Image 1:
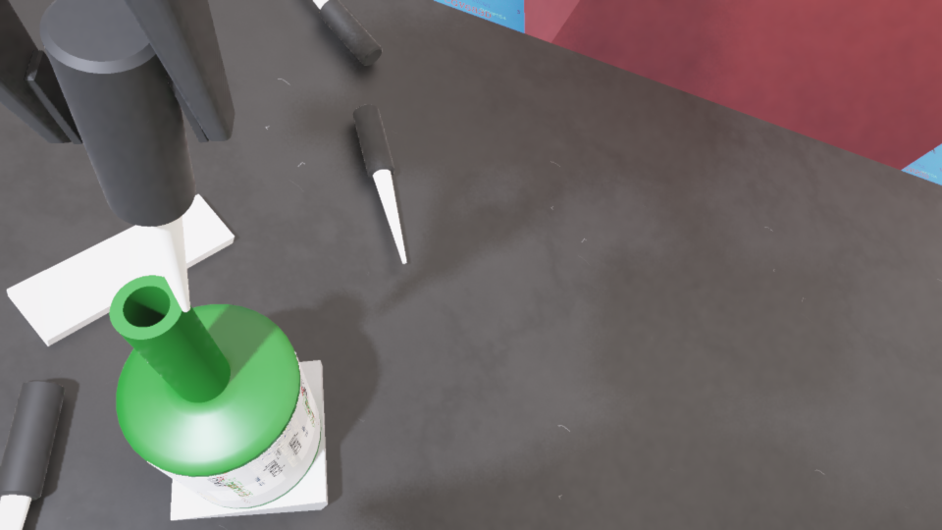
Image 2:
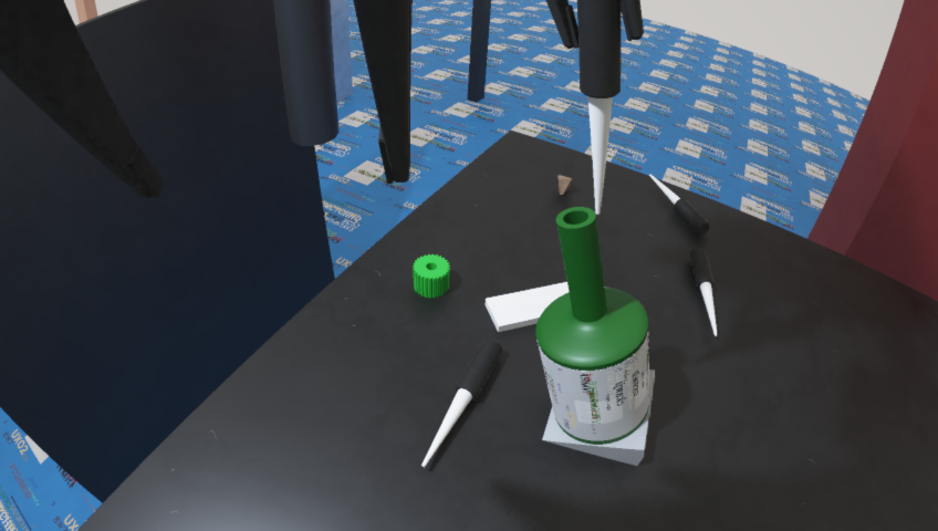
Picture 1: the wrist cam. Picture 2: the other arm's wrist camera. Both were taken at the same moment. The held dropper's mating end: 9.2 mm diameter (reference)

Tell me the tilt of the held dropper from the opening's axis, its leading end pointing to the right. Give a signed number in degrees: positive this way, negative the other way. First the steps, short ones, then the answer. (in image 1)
Leading end at (186, 308)
50 mm back along its center line: (154, 201)
If it were straight, that would be at (109, 195)
The difference has a component of 44.5 px to the right
At about 5.77 px/mm, that's 44.5 / 5.77 = 7.7 mm
Its back end leans asin(7.7 / 50) = 9° that way, so its leading end points to the left
Final answer: -9
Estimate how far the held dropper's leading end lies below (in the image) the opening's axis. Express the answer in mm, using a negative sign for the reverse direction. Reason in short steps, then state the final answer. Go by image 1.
Leading end at (186, 308), opening at (146, 306)
Gap along the axis ≈ 4.0 mm
Pushed straight in, it lands at (190, 314)
Its miss has a component of 7.0 px toward the bottom of the picture
Scale that way ≈ 3.84 px/mm
Offset = 7.0 / 3.84 = 1.8 mm
Final answer: 1.8
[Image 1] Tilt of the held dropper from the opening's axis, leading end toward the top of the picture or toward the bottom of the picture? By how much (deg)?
0°
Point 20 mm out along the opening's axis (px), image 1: (117, 269)
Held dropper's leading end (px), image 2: (597, 212)
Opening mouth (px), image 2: (575, 217)
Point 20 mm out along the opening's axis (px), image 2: (568, 175)
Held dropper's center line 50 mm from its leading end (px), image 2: (600, 98)
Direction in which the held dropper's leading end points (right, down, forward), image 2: [0.11, 0.76, 0.64]
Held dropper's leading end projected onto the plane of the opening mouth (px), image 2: (598, 221)
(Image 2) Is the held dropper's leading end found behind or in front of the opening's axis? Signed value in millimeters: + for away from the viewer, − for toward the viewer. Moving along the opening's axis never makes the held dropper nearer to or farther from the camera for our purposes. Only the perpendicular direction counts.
-5.5
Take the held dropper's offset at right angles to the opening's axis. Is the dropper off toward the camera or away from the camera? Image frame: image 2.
toward the camera
